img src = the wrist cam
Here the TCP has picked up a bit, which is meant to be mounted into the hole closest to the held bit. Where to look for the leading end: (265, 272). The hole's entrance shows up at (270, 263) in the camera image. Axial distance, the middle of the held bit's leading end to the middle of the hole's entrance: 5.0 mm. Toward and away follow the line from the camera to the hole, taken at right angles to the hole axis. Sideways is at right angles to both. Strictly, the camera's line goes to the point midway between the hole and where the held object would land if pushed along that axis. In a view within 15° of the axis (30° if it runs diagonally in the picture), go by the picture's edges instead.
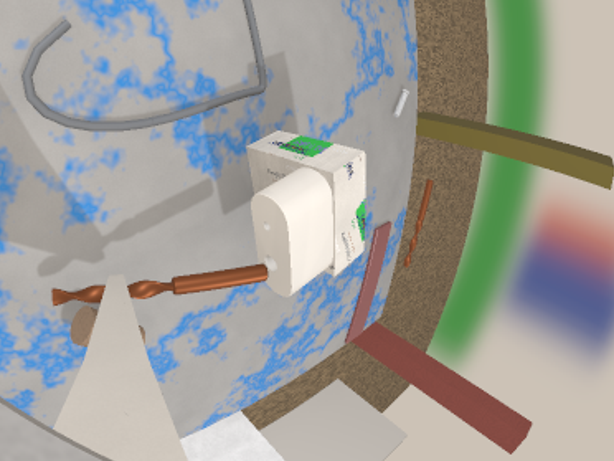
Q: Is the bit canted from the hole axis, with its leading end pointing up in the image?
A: no

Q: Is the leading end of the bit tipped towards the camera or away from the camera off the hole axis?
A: towards

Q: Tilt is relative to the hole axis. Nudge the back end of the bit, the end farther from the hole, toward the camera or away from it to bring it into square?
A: Toward the camera
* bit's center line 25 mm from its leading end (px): (216, 280)
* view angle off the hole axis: 62°
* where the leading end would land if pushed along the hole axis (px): (273, 267)
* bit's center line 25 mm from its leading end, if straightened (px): (224, 298)
